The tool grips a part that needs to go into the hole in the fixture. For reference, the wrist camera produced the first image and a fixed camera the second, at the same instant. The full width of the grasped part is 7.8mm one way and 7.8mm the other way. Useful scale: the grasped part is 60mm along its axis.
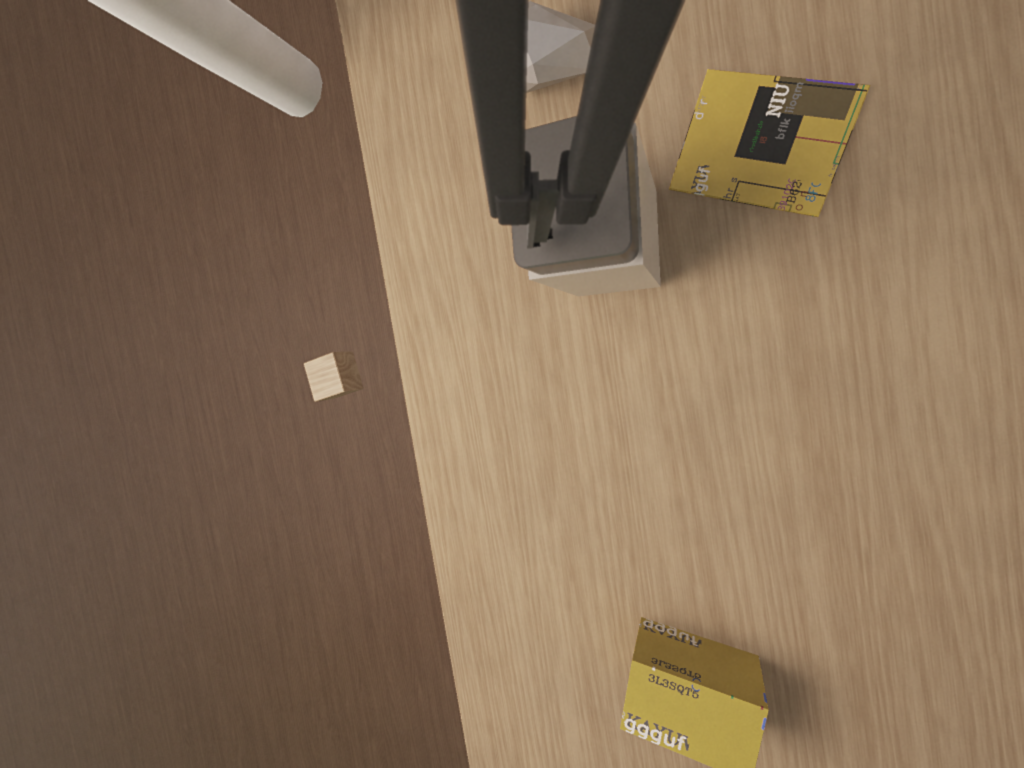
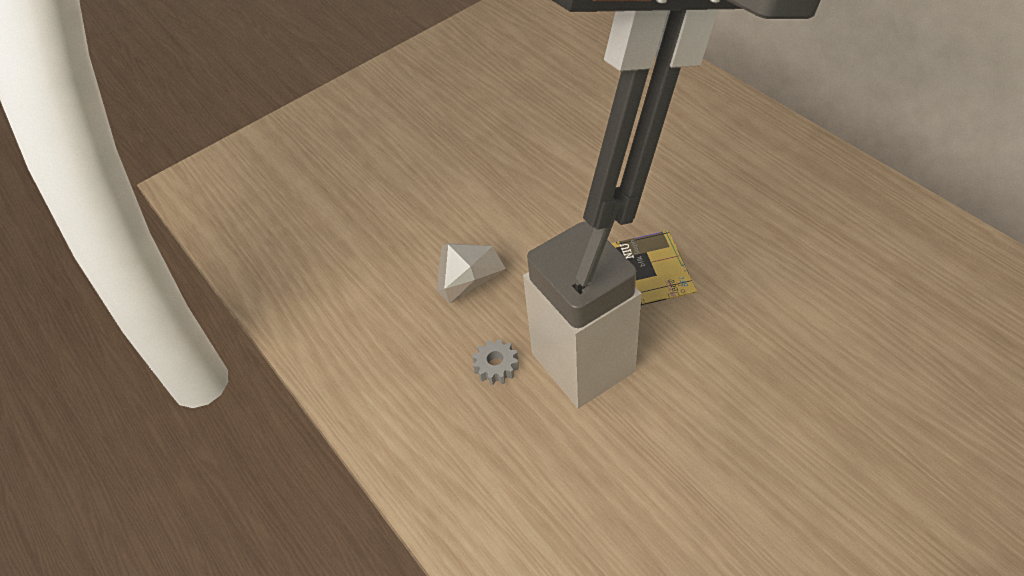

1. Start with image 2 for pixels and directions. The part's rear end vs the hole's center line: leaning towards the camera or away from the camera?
away
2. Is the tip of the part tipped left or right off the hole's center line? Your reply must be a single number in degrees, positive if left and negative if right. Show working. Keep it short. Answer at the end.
Tip at x=584, y=281
30 mm back along its center line: x=598, y=243
If it were straight, that would be at x=583, y=249
The difference has a component of 15.4 px right
At about 1.75 px/mm, that's 15.4 / 1.75 = 8.8 mm
Its rear end leans asin(8.8 / 30) = 17° that way, so its tip points left
Final answer: 17
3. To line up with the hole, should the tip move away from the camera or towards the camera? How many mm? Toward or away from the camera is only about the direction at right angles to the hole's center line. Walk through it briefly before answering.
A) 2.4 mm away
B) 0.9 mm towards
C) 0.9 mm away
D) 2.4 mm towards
Image 2: tip at x=584, y=281, hole at x=581, y=286
Image 1: tip at x=536, y=238, hole at x=542, y=235
Let g be the gap along the axis, d the offset away from image 2's camera, and s the offset to the right in image 2
s ≈ 1.6 mm
In image 2 it looks 2.7 mm out along the axis: 0.61 g + 0.79 d = 2.7
In image 1 it looks 2.3 mm across the axis (down is positive): -1.0 d - 0.05 s = 2.3
Solving: g = 7.5 mm, d = -2.4 mm
Final answer: A
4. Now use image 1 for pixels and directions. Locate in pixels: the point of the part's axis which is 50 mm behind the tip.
x=543, y=197
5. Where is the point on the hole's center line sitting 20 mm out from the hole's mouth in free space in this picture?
x=525, y=224
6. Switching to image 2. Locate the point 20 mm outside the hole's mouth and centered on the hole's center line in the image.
x=580, y=265
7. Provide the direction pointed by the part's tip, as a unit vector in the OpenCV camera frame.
[-0.22, 0.73, 0.64]
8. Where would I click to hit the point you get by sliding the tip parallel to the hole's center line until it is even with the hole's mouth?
x=584, y=289
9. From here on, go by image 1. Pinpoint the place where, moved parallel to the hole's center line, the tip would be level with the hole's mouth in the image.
x=542, y=242
